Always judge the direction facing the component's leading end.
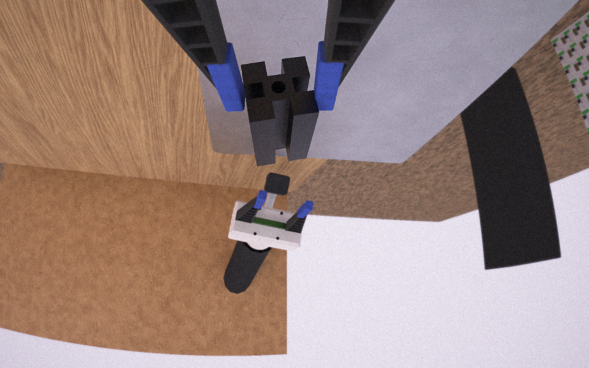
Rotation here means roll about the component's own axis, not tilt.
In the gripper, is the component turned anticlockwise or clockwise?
clockwise

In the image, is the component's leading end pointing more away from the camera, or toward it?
away

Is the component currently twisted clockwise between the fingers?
yes
